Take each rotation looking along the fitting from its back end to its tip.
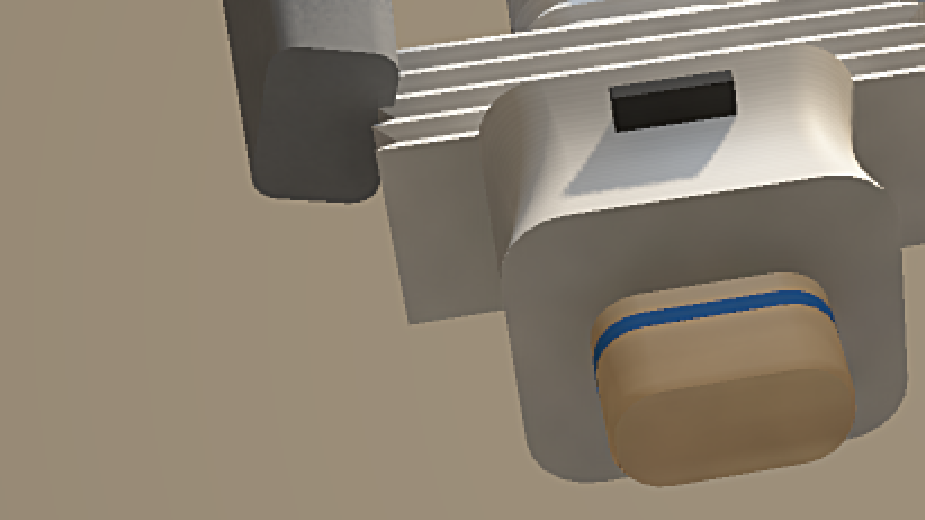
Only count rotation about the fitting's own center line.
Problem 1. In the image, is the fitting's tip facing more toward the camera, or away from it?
toward
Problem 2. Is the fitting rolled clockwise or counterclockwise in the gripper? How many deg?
clockwise, 16 degrees
